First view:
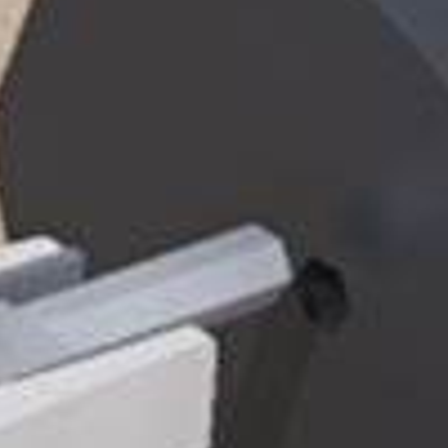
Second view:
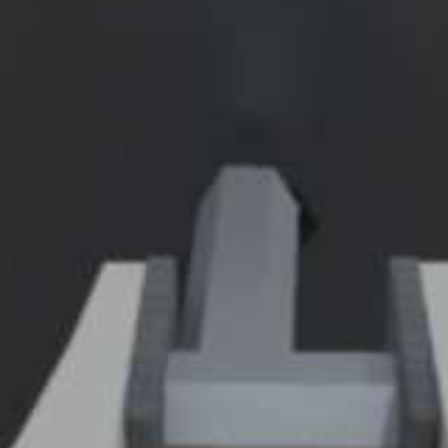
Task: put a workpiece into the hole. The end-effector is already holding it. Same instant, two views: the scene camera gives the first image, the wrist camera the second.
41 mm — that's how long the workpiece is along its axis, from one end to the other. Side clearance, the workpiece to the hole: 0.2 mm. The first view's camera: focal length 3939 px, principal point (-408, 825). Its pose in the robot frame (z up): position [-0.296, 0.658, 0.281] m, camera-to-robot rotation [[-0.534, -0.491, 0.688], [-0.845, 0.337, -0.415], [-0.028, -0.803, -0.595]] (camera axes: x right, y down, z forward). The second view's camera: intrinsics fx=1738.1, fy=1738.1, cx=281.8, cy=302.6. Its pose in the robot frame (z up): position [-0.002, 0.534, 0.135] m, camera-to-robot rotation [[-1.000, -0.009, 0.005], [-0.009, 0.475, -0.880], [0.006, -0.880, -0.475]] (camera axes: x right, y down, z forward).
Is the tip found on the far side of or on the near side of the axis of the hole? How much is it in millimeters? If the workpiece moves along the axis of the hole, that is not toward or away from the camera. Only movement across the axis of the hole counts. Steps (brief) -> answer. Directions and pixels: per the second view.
The second view: tip at (249, 203), hole at (270, 224)
The first view: tip at (268, 262), hole at (322, 294)
Let g be the gap along the axis, d the offset away from the second view's camera, and s the offset to the right in the second view
s ≈ -2.1 mm
In the second view it looks -2.0 mm out along the axis: 0.43 g + 0.9 d + 0.01 s = -2.0
In the first view it looks 4.5 mm out along the axis: 0.8 g + 0.38 d - 0.47 s = 4.5
Solving: g = 7.0 mm, d = -5.6 mm
Answer: 5.6 mm to the near side

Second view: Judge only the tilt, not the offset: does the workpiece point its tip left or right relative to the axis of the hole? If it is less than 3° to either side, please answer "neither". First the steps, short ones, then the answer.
Tip at (249, 203)
30 mm back along its center line: (233, 369)
If it were straight, that would be at (239, 364)
The difference has a component of 5.9 px left
At about 12.68 px/mm, that's 5.9 / 12.68 = 0.5 mm
Its tail end leans asin(0.5 / 30) = 1° that way, so its tip points right
Answer: neither

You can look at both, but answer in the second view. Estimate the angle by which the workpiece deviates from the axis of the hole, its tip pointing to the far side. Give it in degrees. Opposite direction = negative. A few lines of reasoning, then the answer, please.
If it were straight, the workpiece would be seen about 25° from end-on
It's seen about 26° from end-on
Its tail end leans 26 - 25 = 1° to the far side, so its tip points to the near side
Answer: -1
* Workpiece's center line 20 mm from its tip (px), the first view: (127, 312)
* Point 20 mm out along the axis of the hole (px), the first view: (185, 344)
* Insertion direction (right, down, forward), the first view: [0.85, -0.34, 0.42]
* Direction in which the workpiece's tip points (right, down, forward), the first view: [0.85, -0.34, 0.39]
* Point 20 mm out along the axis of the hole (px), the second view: (266, 322)
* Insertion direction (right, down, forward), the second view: [0.01, -0.47, 0.88]
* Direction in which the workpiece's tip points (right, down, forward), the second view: [0.03, -0.49, 0.87]
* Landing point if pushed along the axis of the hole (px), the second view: (250, 173)
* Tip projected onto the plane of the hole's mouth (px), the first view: (315, 245)
